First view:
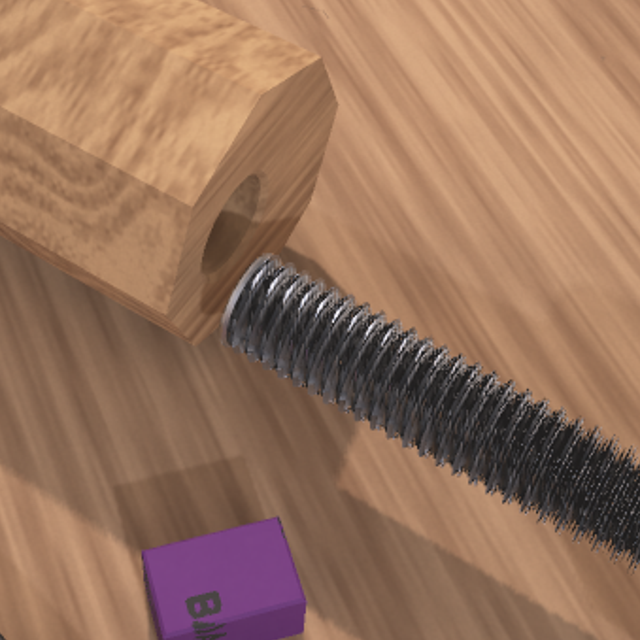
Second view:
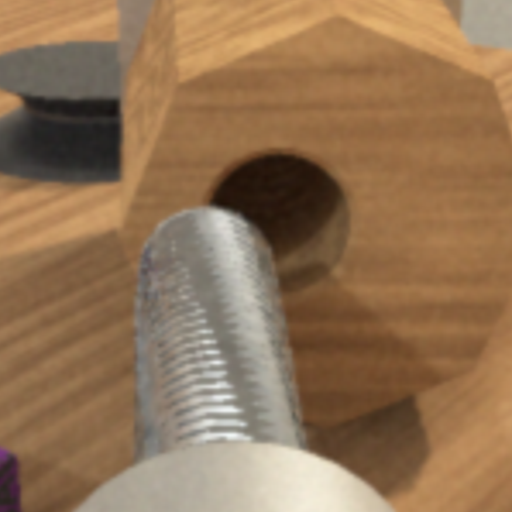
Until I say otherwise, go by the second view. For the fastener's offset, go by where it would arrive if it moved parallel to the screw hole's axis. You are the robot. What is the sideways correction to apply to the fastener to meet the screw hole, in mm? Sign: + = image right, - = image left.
+11 mm

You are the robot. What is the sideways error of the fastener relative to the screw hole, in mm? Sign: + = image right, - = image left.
-11 mm

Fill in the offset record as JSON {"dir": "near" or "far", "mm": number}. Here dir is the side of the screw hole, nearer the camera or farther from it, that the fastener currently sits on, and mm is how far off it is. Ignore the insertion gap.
{"dir": "far", "mm": 2}

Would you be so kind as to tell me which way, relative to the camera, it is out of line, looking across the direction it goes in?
Away from the camera

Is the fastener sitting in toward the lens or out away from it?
out
